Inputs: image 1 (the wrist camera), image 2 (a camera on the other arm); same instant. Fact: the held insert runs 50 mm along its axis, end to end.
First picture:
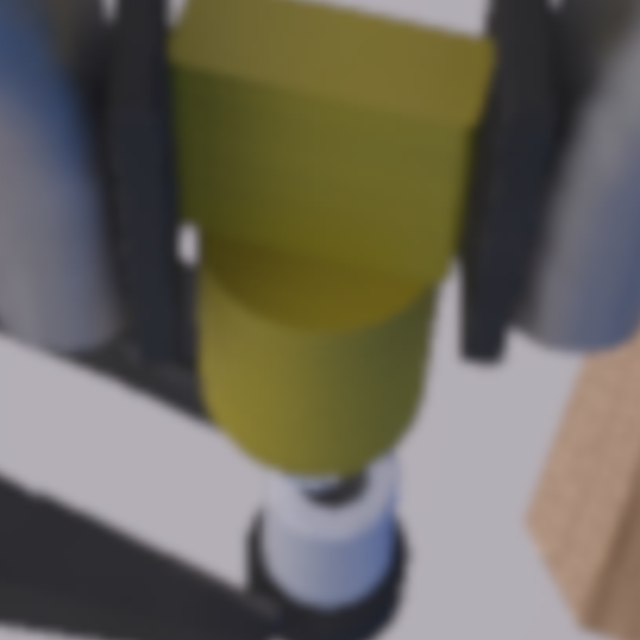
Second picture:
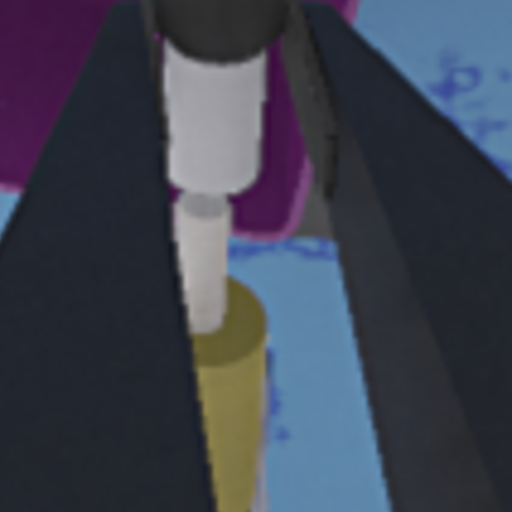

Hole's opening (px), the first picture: [332, 473]
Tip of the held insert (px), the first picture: [311, 454]
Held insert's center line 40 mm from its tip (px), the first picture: [326, 153]
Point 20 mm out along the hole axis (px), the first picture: [341, 347]
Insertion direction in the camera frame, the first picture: [0.01, 0.39, 0.92]
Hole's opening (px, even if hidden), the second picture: [208, 167]
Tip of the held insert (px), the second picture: [203, 203]
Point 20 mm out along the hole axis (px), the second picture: [199, 339]
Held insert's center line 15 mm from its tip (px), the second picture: [196, 332]
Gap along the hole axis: 3 mm
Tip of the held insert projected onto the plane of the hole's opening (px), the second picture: [205, 177]
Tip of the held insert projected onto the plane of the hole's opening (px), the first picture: [310, 471]
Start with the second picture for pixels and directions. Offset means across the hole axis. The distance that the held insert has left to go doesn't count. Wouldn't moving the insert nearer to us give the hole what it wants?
No
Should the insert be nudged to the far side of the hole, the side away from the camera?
Yes
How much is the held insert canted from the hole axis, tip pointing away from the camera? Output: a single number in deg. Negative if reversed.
0
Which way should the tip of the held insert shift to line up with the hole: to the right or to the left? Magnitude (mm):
0 mm
